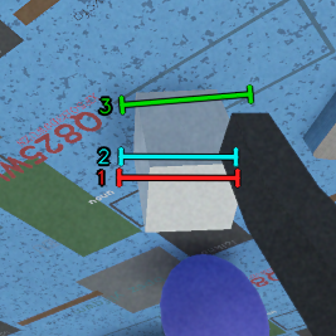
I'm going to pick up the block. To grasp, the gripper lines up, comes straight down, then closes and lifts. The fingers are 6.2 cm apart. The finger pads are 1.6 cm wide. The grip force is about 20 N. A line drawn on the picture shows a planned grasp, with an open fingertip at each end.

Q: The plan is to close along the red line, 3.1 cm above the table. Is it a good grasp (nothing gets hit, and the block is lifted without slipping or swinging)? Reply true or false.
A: true
